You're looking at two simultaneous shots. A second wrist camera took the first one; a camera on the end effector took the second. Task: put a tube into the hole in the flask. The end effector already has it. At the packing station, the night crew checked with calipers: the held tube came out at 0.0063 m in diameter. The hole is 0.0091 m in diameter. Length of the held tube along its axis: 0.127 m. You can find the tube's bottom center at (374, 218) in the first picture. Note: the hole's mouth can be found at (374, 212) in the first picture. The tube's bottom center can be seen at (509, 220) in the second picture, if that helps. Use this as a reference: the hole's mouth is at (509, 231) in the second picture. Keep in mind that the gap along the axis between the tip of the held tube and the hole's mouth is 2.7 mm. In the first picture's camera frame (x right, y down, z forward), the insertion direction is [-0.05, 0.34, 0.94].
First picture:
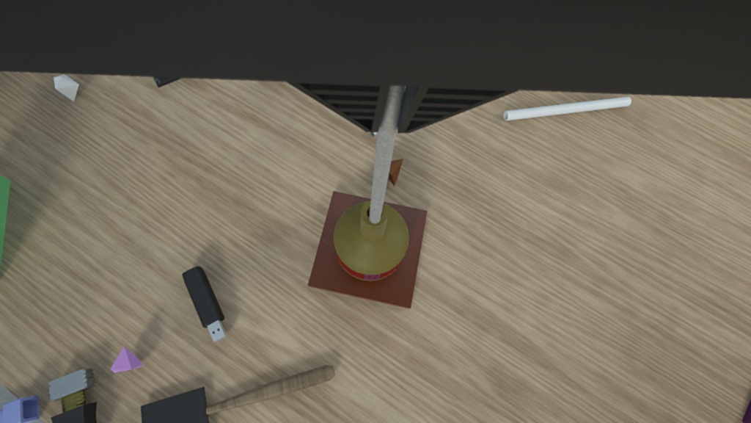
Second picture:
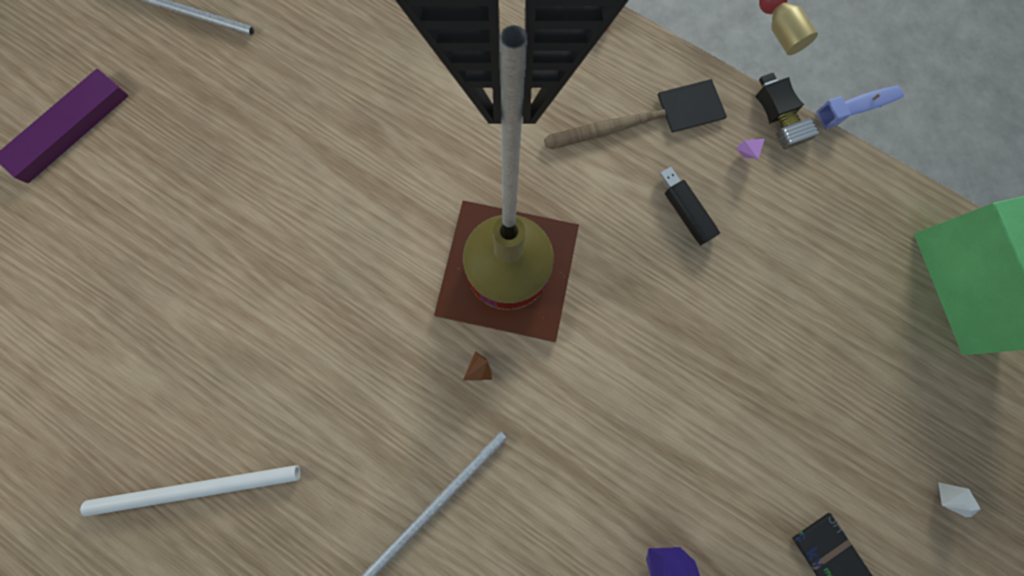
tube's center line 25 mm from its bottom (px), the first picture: (377, 201)
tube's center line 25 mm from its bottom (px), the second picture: (509, 201)
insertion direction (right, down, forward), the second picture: [-0.01, 0.20, 0.98]
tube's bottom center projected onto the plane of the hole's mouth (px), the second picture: (509, 222)
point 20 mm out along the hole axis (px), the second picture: (509, 216)
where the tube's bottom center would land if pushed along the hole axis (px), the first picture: (374, 219)
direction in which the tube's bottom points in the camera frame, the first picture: [-0.05, 0.34, 0.94]
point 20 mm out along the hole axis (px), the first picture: (376, 199)

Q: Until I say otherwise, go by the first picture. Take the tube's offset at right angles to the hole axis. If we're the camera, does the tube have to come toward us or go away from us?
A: away from us

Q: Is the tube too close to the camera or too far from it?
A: Too close

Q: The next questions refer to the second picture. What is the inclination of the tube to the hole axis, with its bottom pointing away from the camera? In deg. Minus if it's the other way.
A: 0.0
